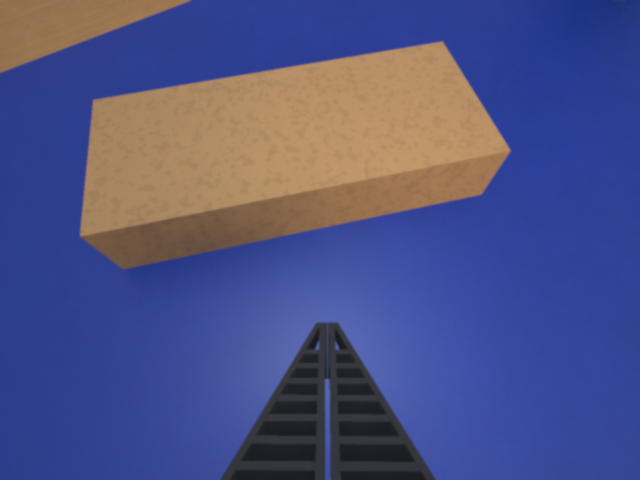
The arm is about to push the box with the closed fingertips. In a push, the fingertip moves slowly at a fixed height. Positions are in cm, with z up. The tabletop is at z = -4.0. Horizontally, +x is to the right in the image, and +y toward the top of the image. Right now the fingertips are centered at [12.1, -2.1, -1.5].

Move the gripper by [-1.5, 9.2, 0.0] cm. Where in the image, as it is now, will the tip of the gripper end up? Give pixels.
[294, 140]

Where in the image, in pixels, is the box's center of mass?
[292, 148]

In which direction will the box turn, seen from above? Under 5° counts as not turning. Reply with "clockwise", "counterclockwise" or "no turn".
no turn
